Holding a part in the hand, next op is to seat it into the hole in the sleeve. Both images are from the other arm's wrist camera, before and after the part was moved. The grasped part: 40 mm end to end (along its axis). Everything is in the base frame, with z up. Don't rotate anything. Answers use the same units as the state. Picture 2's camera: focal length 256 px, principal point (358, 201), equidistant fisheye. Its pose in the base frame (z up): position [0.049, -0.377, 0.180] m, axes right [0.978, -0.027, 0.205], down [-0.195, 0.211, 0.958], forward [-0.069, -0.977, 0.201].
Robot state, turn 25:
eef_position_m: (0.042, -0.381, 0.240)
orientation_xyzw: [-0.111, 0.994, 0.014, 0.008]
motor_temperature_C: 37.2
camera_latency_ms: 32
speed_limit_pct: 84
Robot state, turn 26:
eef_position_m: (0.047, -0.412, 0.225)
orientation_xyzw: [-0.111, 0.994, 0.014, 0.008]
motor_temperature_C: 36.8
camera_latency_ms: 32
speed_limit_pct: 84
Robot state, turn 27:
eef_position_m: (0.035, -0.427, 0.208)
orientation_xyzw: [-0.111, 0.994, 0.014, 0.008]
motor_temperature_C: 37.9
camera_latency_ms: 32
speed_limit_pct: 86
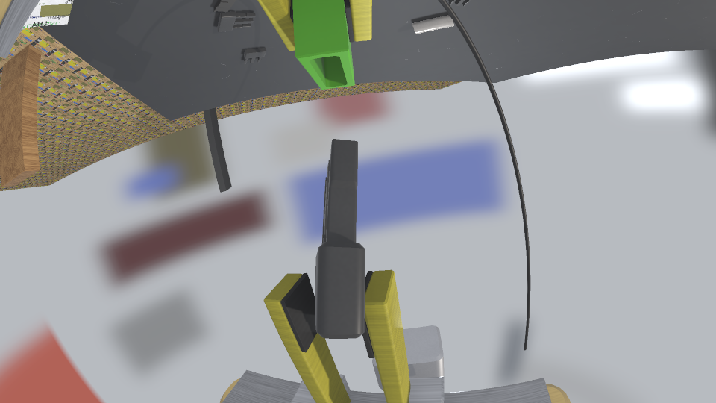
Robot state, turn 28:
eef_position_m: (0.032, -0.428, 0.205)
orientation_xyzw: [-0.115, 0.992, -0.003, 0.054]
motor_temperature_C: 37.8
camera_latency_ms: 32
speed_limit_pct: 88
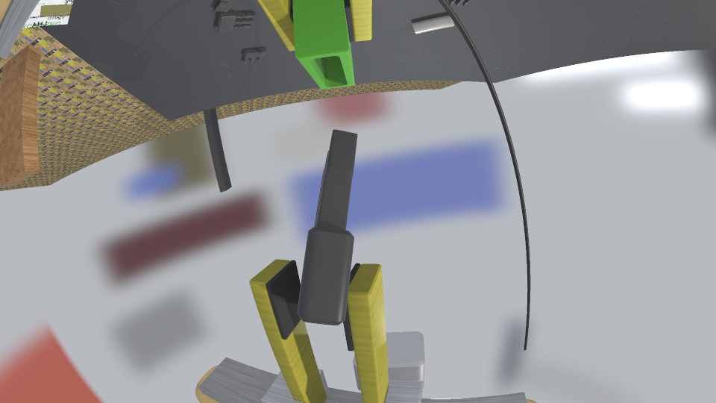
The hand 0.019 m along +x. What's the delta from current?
(0.019, 0.000, 0.000)
